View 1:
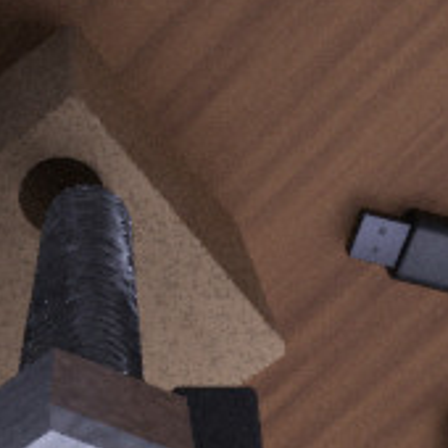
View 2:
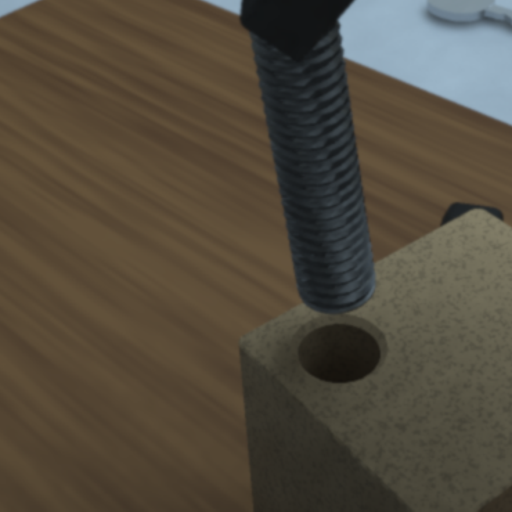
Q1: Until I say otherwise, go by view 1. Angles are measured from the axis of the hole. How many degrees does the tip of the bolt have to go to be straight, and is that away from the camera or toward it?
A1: 6°, toward the camera

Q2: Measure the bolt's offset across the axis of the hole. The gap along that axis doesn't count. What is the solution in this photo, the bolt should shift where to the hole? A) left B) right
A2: A

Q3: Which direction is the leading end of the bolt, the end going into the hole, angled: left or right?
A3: right

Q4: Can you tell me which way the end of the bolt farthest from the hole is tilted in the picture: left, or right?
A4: Left

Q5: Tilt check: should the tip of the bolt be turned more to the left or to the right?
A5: left
